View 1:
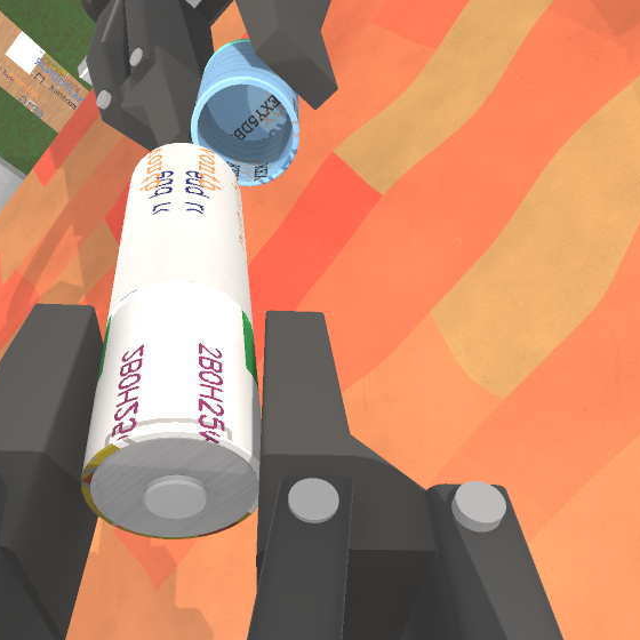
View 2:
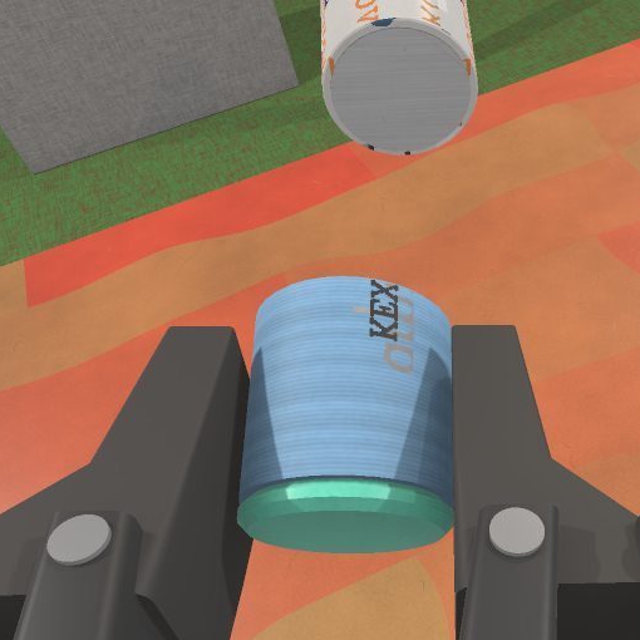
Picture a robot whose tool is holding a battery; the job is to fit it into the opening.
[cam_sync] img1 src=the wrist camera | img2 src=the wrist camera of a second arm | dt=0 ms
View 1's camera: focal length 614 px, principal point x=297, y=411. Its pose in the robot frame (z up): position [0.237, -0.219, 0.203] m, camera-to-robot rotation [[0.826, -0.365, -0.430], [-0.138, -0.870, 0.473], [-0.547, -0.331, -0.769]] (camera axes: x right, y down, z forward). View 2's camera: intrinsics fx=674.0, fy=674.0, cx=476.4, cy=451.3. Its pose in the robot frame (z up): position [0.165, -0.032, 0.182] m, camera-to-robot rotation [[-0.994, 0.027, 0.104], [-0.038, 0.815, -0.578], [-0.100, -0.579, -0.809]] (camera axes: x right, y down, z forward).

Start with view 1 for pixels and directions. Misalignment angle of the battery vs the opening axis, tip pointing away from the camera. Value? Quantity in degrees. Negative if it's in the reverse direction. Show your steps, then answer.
If it were straight, the battery would be seen about 29° from end-on
It's seen about 27° from end-on
Its rear end leans 29 - 27 = 2° toward the camera, so its tip points away from the camera
Answer: 2

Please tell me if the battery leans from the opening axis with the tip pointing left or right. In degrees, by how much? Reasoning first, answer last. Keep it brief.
Tip at x=186, y=196
50 mm back along its center line: x=180, y=373
If it were straight, that would be at x=144, y=376
The difference has a component of 34.6 px right
At about 7.47 px/mm, that's 34.6 / 7.47 = 4.6 mm
Its rear end leans asin(4.6 / 50) = 5° that way, so its tip points left
Answer: Left, 5°

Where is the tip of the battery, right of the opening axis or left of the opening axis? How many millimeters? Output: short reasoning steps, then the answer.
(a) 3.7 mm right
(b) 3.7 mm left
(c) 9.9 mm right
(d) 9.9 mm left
Tip at x=186, y=196, opening at x=245, y=135
Gap along the axis ≈ 31.5 mm
Pushed straight in, it lands at x=201, y=128
Its miss has a component of 44.3 px left
Scale that way ≈ 4.47 px/mm
Offset = 44.3 / 4.47 = 9.9 mm
Answer: d
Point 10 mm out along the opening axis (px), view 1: x=243, y=155
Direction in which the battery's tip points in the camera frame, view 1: [-0.11, -0.72, 0.68]
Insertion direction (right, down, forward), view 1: [-0.01, -0.73, 0.68]
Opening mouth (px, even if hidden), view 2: x=356, y=329
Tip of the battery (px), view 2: x=401, y=95
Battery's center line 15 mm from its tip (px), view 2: x=395, y=21
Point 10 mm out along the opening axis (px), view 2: x=358, y=264
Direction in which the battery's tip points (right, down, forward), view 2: [0.10, 0.92, -0.39]
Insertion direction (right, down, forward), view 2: [0.03, 0.94, -0.33]
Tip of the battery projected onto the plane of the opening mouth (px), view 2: x=398, y=296
